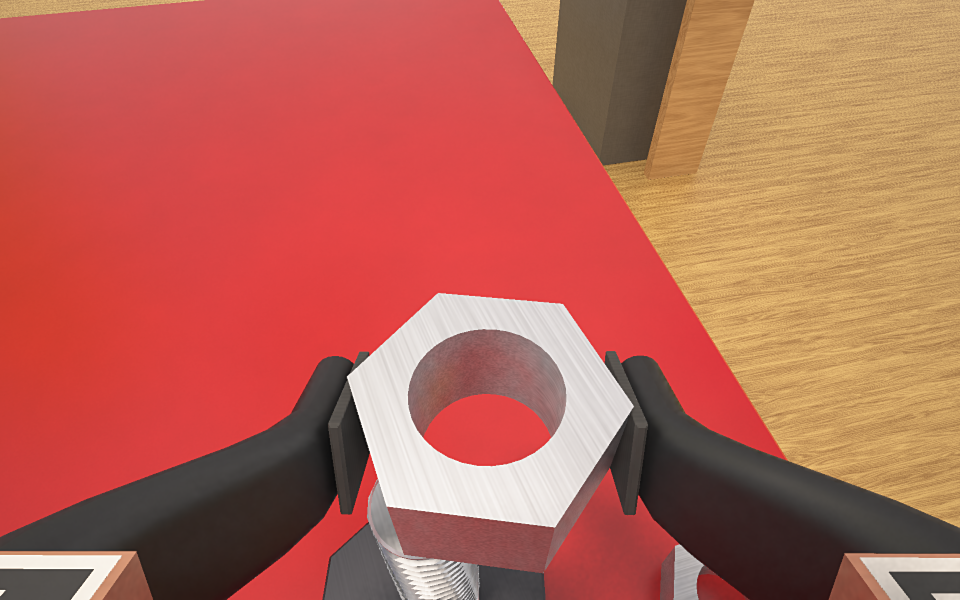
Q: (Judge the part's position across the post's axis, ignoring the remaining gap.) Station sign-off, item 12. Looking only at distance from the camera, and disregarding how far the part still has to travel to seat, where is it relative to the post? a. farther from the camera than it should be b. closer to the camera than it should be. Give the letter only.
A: b
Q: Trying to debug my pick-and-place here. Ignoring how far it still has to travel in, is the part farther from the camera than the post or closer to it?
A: Closer
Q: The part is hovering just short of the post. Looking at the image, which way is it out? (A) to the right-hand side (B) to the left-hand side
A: A
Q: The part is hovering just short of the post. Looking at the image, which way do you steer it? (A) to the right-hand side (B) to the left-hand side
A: B
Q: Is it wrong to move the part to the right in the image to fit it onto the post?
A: Yes
